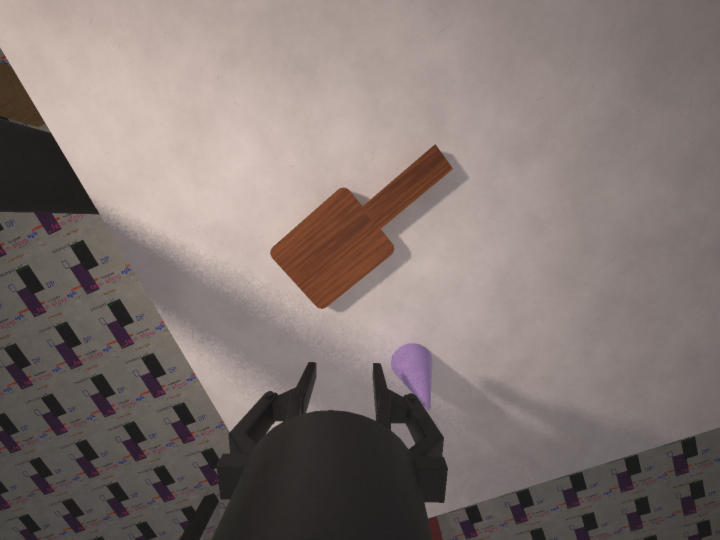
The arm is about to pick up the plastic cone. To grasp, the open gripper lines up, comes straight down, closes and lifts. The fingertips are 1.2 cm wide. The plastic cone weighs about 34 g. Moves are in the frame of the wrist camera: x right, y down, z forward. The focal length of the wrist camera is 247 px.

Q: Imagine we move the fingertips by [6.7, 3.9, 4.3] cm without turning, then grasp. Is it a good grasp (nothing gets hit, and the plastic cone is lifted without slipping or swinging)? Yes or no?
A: Yes

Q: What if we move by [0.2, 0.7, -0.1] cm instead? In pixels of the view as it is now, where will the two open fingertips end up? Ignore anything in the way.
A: [318, 379] and [375, 380]

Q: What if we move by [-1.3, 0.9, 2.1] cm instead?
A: [304, 370] and [355, 370]

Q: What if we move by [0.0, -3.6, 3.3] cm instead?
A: [323, 312] and [370, 313]

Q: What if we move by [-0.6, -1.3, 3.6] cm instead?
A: [317, 338] and [364, 339]
